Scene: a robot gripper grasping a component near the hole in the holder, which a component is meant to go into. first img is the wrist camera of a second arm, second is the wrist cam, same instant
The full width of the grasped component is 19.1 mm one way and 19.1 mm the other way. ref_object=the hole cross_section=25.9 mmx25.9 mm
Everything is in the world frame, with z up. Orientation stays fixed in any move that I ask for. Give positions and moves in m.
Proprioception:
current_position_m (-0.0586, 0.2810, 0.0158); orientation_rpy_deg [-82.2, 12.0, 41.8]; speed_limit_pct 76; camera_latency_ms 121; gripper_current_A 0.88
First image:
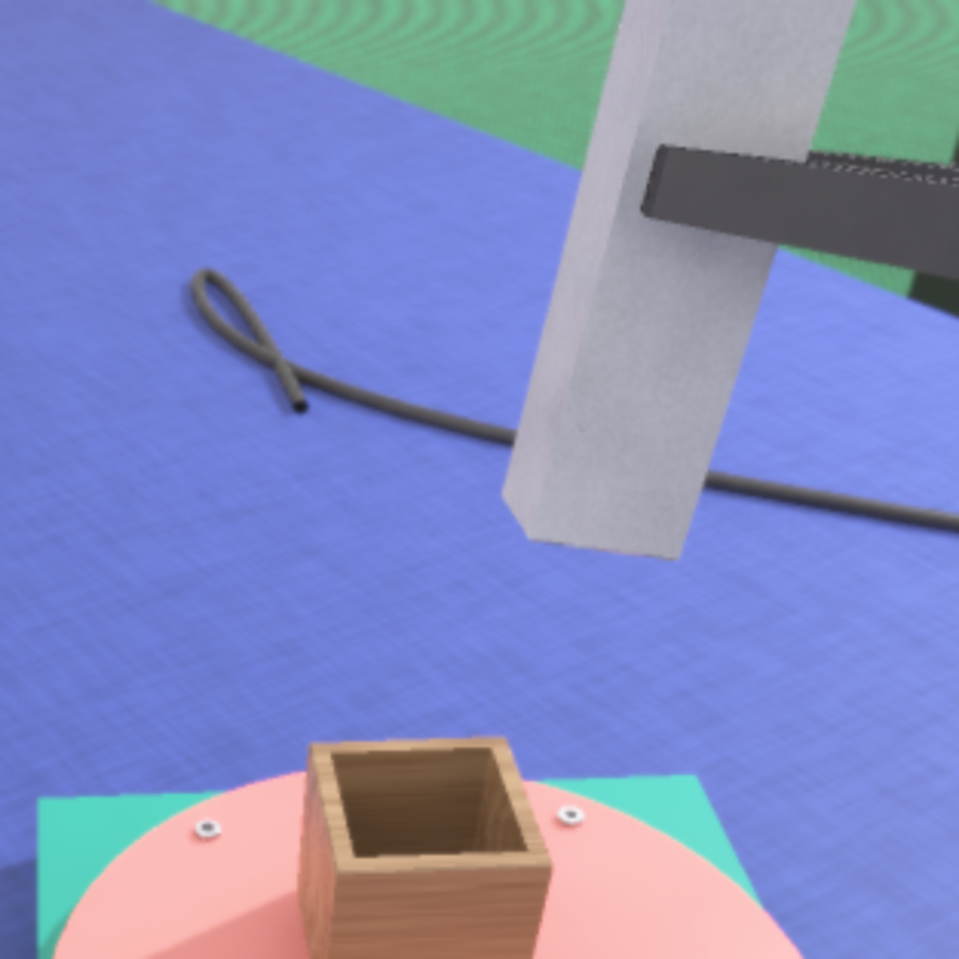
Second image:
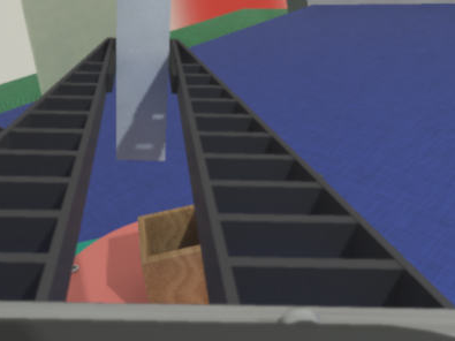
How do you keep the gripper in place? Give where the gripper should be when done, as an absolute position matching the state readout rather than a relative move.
(-0.0586, 0.2810, 0.0158)
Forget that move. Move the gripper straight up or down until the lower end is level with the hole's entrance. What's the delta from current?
(0.0000, 0.0000, -0.0490)
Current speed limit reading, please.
76%
